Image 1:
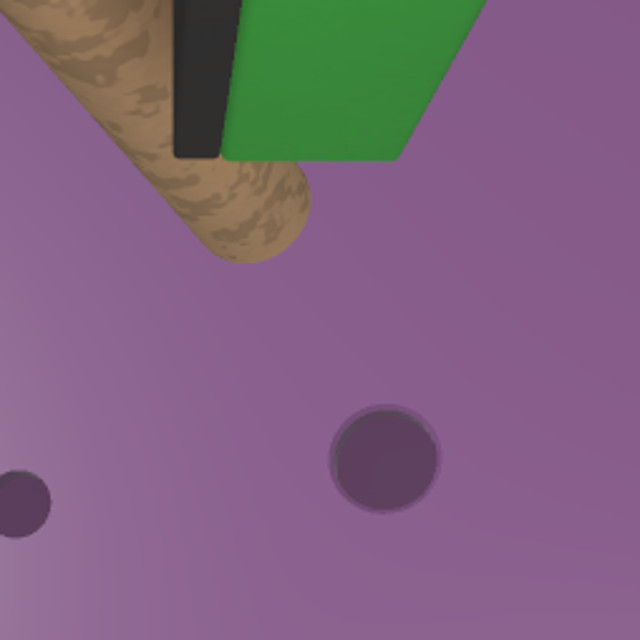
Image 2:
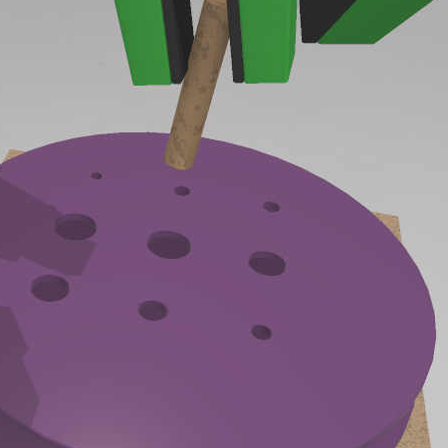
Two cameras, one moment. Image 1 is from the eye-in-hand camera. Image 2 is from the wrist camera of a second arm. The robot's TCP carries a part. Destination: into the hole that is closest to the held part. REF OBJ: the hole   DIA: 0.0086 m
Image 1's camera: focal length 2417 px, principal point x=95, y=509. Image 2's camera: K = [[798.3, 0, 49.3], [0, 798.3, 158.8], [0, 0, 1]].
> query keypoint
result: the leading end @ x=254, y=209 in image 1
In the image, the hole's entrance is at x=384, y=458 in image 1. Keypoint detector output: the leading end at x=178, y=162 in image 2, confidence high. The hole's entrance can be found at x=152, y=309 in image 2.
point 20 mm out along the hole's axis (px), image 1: x=357, y=400
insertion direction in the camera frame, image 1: [0.22, 0.20, 0.96]
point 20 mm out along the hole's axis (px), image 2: x=159, y=257
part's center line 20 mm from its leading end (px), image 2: x=195, y=97
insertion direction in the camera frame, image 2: [-0.02, 0.84, 0.55]
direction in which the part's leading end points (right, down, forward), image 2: [-0.12, 0.79, 0.60]
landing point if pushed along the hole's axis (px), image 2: x=157, y=319
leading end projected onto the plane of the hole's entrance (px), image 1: x=357, y=417

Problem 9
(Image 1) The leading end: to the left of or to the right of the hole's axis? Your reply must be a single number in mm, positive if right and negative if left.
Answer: -2.2

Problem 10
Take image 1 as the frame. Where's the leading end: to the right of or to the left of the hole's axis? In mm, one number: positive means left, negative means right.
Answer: +2.2

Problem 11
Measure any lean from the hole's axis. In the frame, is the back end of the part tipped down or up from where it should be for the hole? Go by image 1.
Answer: up

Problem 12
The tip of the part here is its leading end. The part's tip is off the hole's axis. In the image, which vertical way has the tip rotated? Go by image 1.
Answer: Down

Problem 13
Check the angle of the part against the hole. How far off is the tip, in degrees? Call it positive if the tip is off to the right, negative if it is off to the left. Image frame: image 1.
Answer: +6°

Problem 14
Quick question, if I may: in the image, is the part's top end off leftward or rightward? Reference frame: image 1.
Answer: It is off 6° leftward.

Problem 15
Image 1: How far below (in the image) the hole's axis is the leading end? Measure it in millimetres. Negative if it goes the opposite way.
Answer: -3.6

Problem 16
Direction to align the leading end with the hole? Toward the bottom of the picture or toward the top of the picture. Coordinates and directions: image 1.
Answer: down

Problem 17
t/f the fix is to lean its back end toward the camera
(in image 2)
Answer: false
